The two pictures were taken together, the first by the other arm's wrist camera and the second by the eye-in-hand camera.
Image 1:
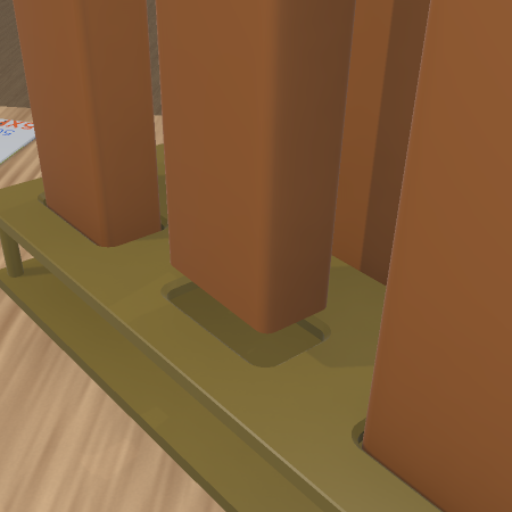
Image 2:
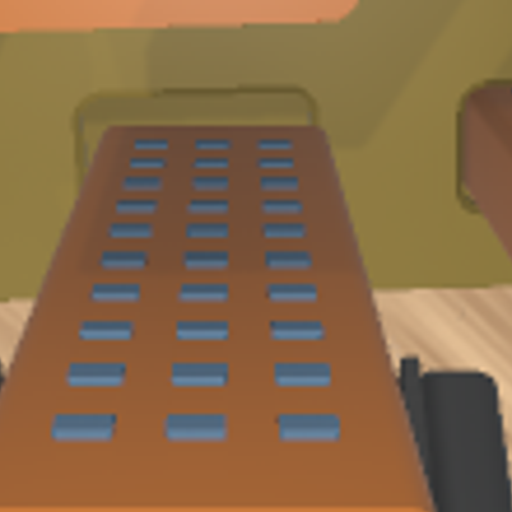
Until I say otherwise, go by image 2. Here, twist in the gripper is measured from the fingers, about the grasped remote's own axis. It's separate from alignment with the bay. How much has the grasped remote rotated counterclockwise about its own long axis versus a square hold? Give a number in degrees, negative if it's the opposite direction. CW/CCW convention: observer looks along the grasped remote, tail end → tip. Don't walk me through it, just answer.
0
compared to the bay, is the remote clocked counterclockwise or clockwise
clockwise
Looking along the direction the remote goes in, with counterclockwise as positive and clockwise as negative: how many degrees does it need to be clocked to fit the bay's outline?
2°
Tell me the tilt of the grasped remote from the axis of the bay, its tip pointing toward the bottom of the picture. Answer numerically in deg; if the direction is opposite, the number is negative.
0
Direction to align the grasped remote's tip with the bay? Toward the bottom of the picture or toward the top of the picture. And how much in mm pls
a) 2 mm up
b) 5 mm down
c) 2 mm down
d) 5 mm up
a
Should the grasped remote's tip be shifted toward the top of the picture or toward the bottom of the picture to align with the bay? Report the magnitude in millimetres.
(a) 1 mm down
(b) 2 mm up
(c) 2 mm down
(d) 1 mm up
b
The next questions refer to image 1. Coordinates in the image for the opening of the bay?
(243, 310)
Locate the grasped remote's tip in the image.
(245, 282)
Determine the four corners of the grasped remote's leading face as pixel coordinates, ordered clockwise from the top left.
(165, 260), (229, 237), (332, 306), (264, 337)
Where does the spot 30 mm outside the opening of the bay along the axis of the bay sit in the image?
(244, 195)
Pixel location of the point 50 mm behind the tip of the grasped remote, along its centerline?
(249, 55)
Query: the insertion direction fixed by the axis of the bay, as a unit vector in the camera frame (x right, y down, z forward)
[-0.03, 0.80, 0.60]
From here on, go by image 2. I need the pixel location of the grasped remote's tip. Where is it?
(214, 181)
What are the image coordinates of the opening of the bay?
(197, 157)
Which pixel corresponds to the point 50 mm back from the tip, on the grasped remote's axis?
(210, 270)
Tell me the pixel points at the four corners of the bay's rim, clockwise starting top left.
(79, 100), (311, 93), (312, 213), (87, 219)
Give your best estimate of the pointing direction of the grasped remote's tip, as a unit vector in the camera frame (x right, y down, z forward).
[0.00, -0.36, 0.93]
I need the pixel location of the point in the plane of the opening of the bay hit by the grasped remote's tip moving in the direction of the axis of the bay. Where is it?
(215, 167)
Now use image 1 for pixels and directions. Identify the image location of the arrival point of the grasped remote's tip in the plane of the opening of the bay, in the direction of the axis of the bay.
(245, 318)
